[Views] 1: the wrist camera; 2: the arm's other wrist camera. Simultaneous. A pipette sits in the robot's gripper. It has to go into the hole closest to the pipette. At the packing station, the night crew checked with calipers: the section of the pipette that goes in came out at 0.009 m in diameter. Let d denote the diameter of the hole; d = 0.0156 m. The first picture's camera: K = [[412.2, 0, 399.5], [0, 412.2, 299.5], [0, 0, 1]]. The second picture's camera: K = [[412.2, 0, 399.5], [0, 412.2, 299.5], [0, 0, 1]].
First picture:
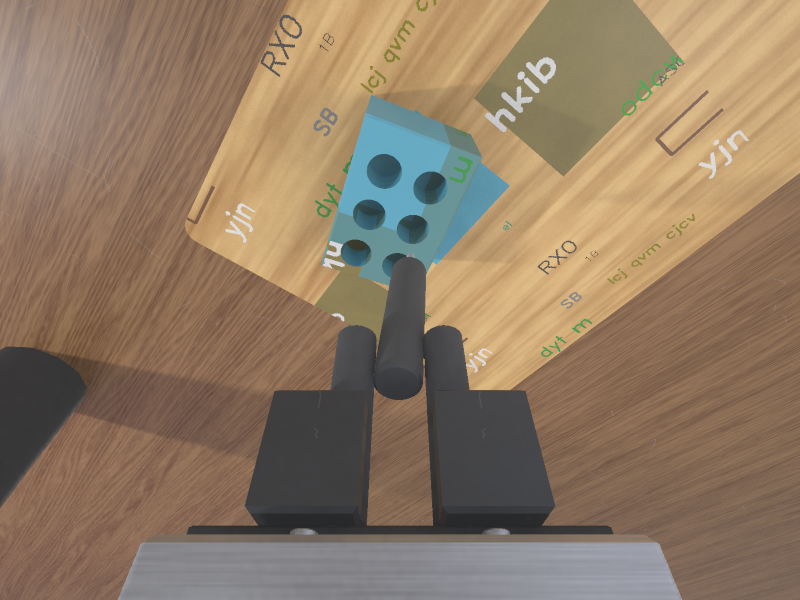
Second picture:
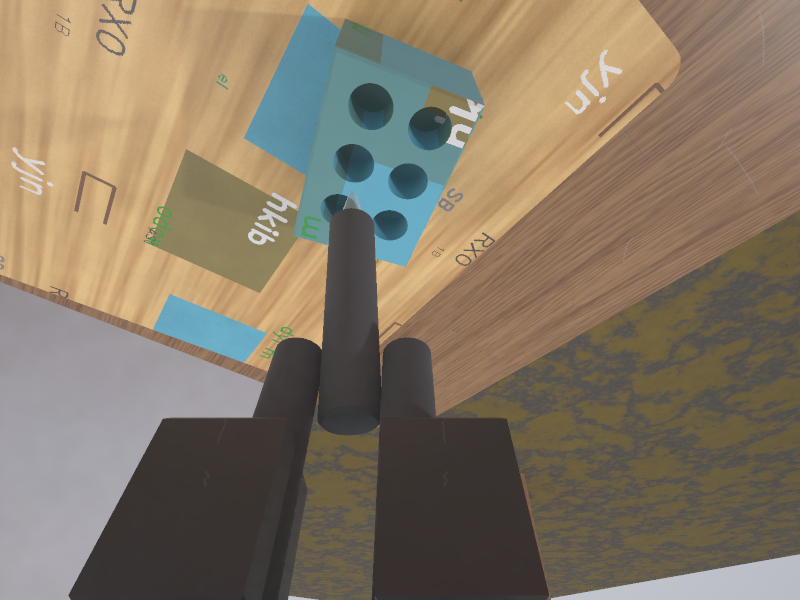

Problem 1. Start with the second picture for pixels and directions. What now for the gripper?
Swing the pipette's tail end 4.6° to the left and 3.9° nearer to the camera, pivoting on its tip. Then push it straight in.
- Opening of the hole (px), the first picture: [412, 229]
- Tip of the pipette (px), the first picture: [411, 254]
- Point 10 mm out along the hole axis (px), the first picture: [413, 239]
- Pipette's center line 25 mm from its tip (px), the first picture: [408, 281]
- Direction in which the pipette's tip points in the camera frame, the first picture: [0.07, -0.52, 0.85]
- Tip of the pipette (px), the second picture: [352, 193]
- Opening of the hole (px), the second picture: [353, 163]
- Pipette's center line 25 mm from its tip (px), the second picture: [351, 242]
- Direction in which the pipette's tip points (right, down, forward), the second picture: [-0.07, -0.77, 0.64]
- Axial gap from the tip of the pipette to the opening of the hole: 2.20 cm
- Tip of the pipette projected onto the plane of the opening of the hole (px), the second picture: [356, 162]
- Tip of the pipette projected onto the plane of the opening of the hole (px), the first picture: [410, 231]
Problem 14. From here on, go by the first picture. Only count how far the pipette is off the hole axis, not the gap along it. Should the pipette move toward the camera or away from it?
toward
